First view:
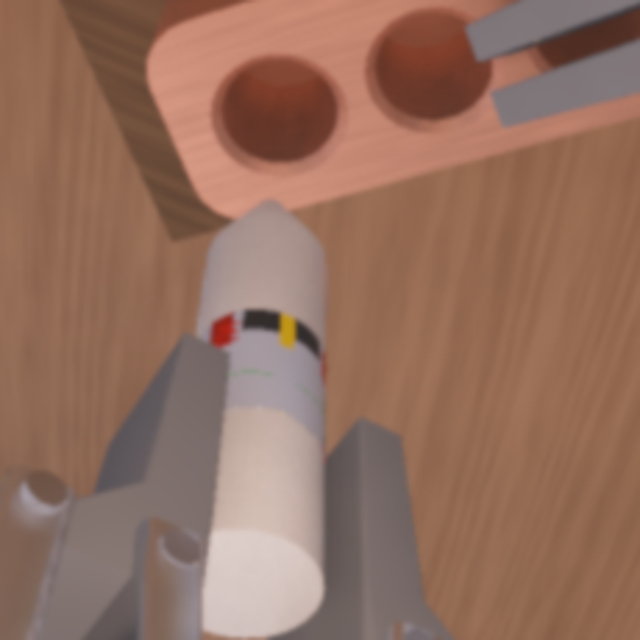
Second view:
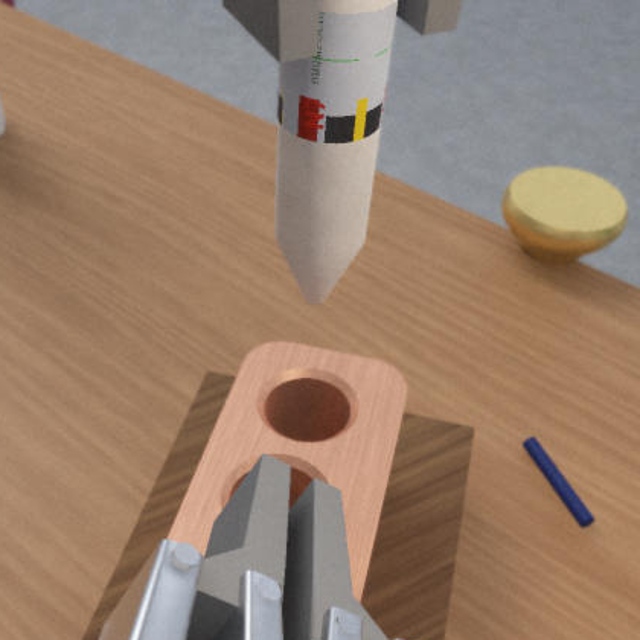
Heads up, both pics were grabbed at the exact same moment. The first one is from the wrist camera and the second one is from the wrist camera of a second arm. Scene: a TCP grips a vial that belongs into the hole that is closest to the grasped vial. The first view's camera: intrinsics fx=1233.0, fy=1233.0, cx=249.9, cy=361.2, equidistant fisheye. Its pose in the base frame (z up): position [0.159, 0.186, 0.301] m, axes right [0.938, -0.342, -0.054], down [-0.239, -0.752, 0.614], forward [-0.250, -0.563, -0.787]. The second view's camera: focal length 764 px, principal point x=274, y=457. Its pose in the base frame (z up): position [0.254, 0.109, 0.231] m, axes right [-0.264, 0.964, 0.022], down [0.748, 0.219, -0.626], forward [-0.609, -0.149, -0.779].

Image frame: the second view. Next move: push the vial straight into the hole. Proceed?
Yes. It's lined up and straight, so push it straight in.
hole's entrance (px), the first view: x=279, y=116
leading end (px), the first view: x=270, y=211
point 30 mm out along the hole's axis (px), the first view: x=273, y=191
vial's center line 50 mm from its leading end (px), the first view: x=256, y=390
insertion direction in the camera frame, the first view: [0.05, -0.61, 0.79]
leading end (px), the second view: x=314, y=297
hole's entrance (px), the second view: x=307, y=403
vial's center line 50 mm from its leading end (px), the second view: x=332, y=83
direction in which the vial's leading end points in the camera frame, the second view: [-0.02, 0.62, 0.78]
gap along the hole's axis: 35.8 mm
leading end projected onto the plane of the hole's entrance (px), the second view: x=306, y=401
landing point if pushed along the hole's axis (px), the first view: x=277, y=120
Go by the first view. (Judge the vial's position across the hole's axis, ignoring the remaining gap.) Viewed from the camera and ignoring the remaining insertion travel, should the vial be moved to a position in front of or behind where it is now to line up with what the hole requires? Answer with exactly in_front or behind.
in_front
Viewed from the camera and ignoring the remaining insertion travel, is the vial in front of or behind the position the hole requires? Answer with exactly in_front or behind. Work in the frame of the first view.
behind
